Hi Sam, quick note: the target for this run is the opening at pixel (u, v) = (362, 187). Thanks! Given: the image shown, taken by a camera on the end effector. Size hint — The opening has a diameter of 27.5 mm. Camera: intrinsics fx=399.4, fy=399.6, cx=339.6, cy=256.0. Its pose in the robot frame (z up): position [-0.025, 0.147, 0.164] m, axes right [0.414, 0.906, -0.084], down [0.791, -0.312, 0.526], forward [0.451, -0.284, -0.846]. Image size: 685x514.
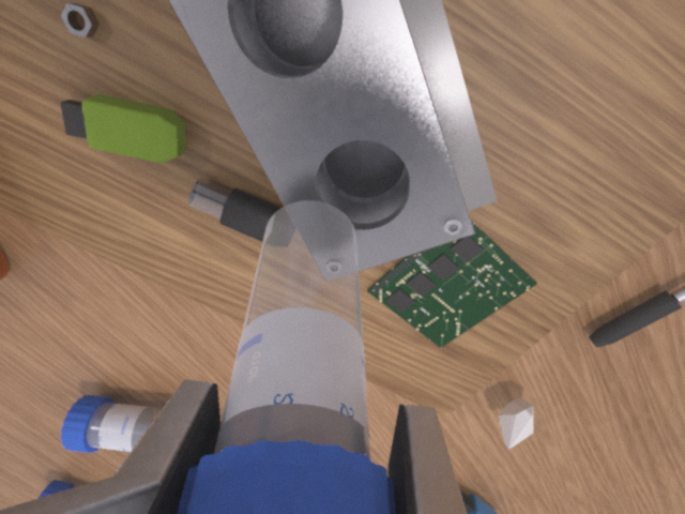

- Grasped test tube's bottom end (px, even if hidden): (310, 237)
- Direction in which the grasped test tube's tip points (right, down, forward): [-0.01, -0.64, 0.77]
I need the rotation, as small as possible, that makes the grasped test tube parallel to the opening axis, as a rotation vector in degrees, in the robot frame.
[2, -9, 0]
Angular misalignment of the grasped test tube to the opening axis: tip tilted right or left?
Left
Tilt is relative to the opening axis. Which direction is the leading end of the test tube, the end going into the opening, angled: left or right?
left
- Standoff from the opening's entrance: 0.7 cm
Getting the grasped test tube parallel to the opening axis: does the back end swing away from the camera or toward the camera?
Toward
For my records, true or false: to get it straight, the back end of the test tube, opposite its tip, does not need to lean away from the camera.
True
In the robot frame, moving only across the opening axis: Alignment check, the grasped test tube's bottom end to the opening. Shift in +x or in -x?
-x
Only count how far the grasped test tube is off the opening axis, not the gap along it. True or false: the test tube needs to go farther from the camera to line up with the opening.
False
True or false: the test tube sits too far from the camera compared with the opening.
True
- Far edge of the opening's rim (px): (352, 228)
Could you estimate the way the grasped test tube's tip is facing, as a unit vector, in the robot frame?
[-0.16, -0.03, -0.99]
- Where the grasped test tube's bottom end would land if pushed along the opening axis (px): (314, 226)
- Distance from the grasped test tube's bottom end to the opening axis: 2.0 cm
